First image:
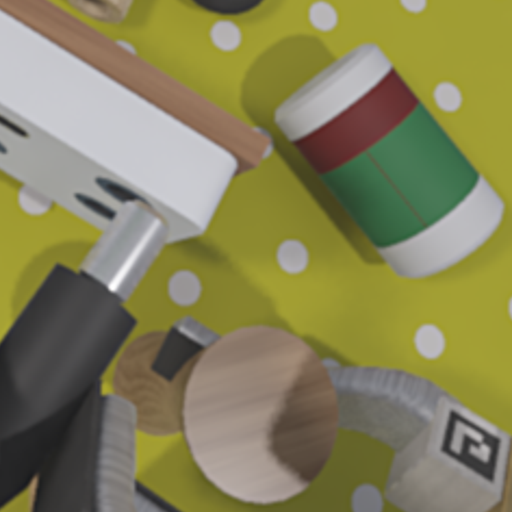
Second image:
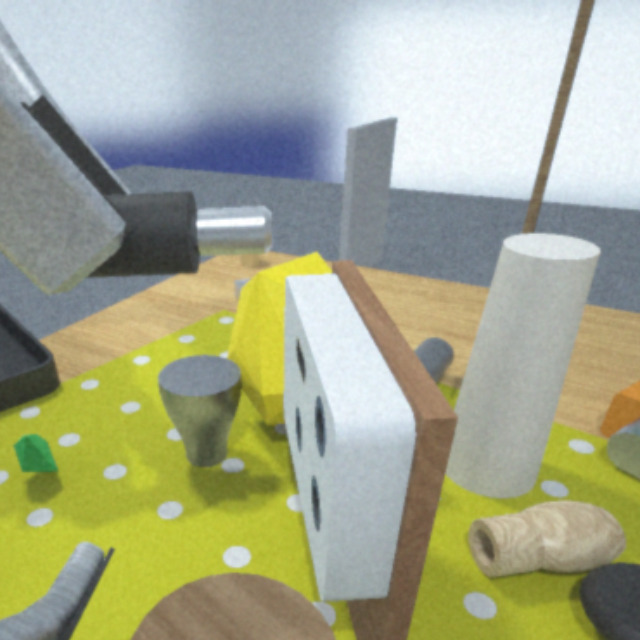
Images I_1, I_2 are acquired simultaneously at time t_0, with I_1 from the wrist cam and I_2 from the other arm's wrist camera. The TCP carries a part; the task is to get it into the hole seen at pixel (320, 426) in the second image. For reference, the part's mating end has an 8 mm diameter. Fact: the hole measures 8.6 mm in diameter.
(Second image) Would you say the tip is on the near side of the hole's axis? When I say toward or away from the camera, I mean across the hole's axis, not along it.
Yes

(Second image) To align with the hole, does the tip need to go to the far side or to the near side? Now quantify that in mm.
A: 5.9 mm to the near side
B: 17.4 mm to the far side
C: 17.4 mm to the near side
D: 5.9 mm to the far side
B

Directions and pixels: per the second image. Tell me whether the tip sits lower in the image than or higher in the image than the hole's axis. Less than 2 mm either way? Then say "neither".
Higher

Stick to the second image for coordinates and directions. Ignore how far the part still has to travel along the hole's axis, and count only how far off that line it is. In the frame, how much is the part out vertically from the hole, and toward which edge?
38.8 mm, toward the top edge

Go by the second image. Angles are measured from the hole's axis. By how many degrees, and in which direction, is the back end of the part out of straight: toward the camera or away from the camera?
6°, away from the camera
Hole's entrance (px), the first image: [124, 195]
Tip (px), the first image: [152, 212]
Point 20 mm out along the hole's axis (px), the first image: [74, 285]
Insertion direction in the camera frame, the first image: [0.48, -0.81, 0.34]
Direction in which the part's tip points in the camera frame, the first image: [0.57, -0.76, 0.32]
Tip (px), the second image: [271, 229]
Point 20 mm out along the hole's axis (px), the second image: [229, 431]
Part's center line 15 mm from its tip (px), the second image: [188, 233]
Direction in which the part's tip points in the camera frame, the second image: [1.00, -0.02, -0.08]
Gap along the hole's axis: 10.4 mm
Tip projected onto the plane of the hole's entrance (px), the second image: [329, 227]
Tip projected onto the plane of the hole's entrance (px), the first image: [184, 152]

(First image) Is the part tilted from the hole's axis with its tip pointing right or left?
Right

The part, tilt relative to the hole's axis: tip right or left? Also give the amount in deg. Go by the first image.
Right, 6°
